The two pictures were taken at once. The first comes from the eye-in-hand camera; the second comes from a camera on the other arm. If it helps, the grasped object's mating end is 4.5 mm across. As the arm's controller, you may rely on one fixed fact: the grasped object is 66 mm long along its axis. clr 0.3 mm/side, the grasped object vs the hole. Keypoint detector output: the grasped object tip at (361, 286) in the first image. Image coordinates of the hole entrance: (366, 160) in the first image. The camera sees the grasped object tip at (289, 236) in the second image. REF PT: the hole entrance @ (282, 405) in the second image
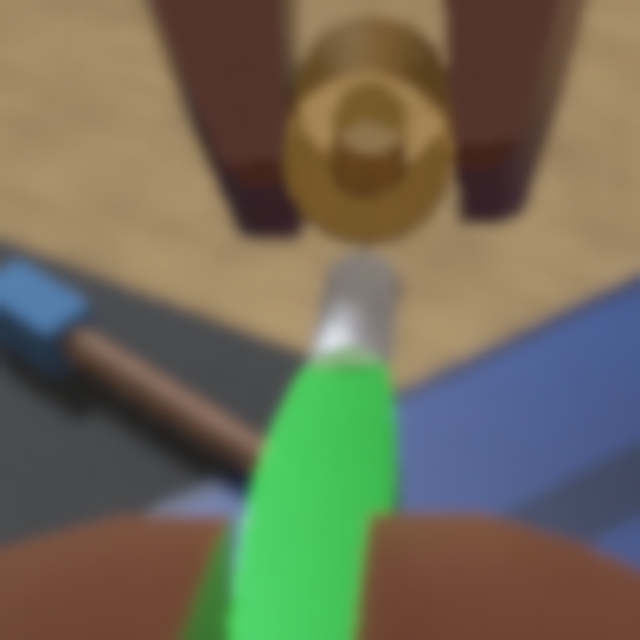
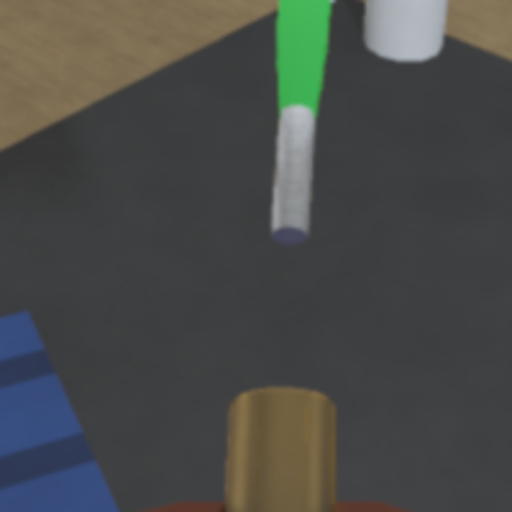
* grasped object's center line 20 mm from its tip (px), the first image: (344, 399)
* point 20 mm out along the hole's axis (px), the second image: (287, 241)
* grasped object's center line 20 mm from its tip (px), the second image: (298, 102)
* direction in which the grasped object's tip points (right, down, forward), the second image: [-0.03, 0.81, -0.59]
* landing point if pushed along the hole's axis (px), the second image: (284, 414)
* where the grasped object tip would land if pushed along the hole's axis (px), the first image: (368, 205)
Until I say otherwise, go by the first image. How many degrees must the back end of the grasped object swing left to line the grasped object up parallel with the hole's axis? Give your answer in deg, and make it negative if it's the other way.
-1
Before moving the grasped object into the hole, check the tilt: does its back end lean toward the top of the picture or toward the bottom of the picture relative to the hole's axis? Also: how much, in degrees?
down, 4 degrees
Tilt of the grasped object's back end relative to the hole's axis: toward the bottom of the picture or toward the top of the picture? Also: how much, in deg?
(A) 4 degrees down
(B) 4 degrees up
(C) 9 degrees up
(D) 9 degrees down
A
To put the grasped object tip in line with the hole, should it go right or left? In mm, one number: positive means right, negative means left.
0
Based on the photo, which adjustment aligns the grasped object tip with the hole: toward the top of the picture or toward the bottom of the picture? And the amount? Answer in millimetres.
up, 3 mm
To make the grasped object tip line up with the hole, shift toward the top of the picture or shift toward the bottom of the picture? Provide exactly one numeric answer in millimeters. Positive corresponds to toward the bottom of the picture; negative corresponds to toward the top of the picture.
-3
